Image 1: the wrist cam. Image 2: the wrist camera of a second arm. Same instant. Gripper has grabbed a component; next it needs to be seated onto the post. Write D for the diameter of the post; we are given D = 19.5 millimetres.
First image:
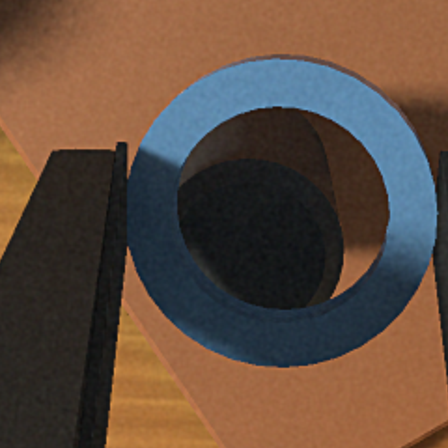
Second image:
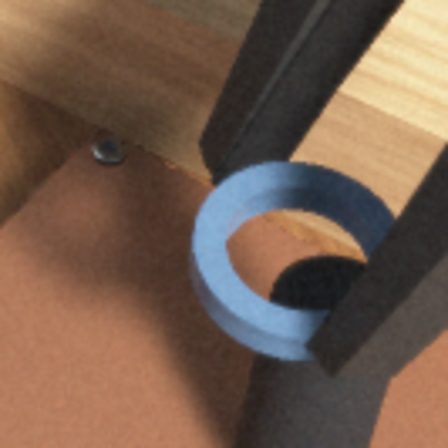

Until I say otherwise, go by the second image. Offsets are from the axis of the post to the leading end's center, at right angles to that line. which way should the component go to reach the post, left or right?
right

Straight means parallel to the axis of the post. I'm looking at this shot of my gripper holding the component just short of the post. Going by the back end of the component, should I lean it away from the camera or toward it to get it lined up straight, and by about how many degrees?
Away from the camera, 6°

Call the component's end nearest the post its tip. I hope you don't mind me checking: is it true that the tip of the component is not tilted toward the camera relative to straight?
Yes
